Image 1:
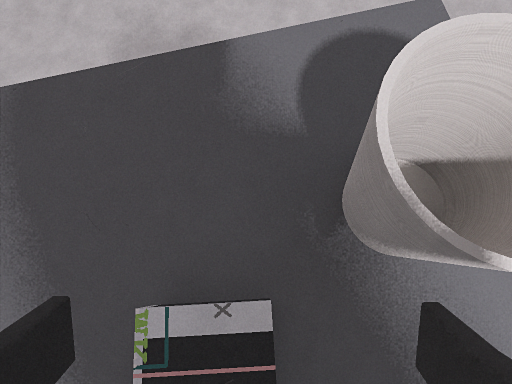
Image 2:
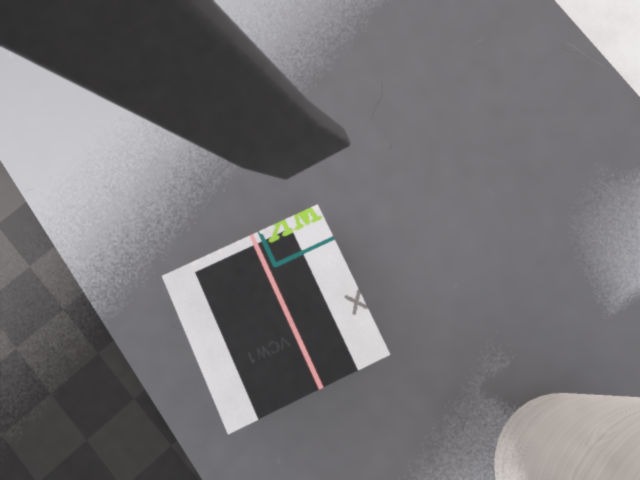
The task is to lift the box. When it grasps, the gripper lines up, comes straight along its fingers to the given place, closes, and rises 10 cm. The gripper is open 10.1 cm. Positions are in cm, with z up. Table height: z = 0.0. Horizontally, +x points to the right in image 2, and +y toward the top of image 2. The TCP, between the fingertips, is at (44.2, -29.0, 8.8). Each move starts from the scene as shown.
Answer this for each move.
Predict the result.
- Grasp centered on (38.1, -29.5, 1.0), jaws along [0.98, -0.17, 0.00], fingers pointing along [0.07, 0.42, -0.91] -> A finger hits the box on the way in.
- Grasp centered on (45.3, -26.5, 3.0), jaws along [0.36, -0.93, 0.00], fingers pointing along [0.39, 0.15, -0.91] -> The fingers miss it, and close on air.
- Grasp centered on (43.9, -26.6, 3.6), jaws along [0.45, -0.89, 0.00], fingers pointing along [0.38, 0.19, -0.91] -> The fingers miss it, and close on air.
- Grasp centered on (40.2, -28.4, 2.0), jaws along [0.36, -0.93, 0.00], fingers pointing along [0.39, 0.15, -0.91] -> It's held firmly, and lifts cleanly.
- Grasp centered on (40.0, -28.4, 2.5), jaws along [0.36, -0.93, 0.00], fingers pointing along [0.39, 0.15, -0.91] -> It's held firmly, and lifts cleanly.
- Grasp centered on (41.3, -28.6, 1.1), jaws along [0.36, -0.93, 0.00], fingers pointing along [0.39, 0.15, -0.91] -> It's held firmly, and lifts cleanly.
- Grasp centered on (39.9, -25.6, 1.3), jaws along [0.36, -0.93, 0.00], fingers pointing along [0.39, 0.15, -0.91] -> A finger hits the box on the way in.
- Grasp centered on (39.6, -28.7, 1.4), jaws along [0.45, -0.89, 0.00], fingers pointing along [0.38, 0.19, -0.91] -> It's held firmly, and lifts cleanly.
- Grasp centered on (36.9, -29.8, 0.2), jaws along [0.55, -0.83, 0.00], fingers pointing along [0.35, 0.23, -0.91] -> A finger hits the table on the way in.
